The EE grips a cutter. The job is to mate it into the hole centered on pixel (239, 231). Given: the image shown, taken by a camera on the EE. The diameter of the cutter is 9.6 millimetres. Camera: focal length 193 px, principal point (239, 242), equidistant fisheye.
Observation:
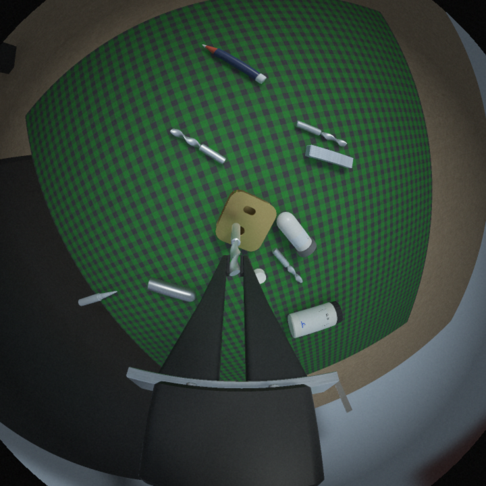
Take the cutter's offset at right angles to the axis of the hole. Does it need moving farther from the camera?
Yes.
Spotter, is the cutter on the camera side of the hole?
Yes
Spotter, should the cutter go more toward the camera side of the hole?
No
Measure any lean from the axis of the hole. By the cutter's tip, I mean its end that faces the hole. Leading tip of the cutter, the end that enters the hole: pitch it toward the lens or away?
Away
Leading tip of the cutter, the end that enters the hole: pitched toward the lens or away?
Toward the lens
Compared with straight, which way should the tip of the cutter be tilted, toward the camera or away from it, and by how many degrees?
Away from the camera, 8°
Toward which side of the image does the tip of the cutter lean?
Right
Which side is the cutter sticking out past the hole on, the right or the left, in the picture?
left
